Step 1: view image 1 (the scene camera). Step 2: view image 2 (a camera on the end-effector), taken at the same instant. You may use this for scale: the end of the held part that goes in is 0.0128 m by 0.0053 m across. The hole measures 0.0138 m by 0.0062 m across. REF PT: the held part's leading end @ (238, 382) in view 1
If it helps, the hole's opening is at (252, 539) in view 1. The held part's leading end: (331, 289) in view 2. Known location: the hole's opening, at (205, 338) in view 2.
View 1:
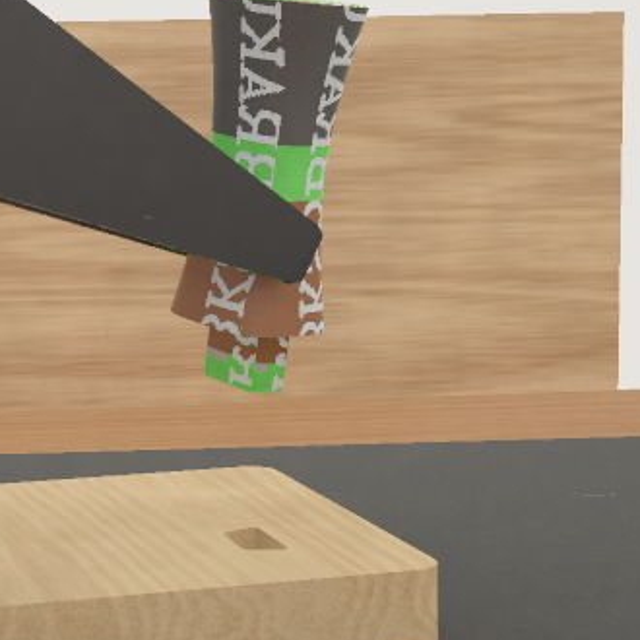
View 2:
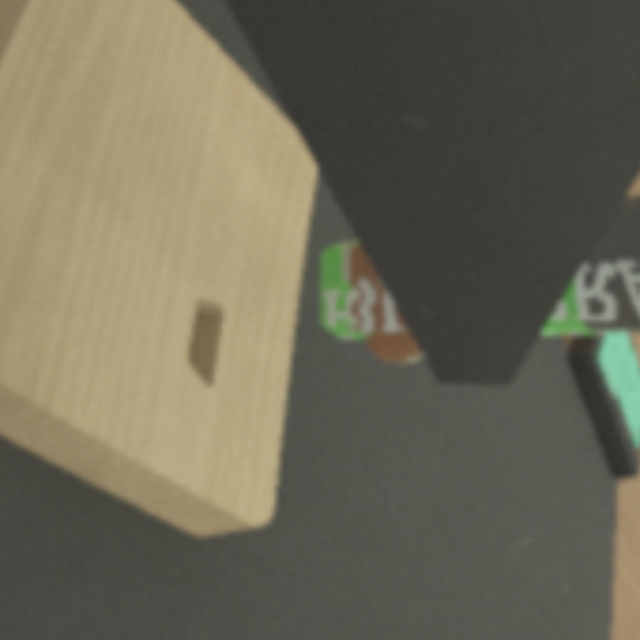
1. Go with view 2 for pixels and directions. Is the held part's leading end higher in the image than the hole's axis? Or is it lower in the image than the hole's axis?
Higher

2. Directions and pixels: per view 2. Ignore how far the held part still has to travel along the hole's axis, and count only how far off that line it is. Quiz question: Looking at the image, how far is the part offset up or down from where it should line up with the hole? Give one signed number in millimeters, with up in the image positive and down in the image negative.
+1 mm

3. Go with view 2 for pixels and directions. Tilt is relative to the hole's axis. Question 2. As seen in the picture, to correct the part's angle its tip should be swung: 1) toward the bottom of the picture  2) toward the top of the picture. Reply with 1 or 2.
1

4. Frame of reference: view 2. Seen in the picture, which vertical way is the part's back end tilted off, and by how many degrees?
Down, 9°

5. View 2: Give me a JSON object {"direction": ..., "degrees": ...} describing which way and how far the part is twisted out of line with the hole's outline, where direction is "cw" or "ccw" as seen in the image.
{"direction": "ccw", "degrees": 25}

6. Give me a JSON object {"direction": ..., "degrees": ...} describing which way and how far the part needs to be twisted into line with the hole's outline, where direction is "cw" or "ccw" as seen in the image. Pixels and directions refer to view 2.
{"direction": "cw", "degrees": 25}

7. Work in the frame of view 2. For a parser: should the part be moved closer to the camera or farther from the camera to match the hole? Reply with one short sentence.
It should be moved farther from the camera.

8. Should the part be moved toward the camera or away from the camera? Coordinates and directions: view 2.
away from the camera

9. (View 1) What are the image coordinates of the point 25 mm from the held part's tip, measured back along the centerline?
(261, 209)

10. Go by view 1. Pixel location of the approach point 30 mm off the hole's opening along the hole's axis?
(250, 332)

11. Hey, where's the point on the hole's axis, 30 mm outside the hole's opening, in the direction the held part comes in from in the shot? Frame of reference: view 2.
(384, 285)

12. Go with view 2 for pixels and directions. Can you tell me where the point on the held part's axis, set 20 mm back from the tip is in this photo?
(473, 277)

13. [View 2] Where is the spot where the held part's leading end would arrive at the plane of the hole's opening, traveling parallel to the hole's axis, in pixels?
(198, 330)

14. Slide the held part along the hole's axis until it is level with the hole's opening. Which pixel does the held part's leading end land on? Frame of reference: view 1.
(240, 539)
